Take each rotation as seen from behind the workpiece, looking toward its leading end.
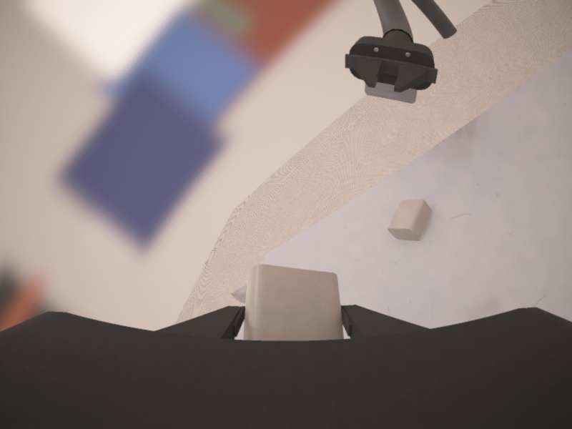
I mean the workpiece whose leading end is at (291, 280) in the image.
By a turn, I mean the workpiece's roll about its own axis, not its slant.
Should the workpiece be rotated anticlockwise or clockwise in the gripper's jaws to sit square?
anticlockwise

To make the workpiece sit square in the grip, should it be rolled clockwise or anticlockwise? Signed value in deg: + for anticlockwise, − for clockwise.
16
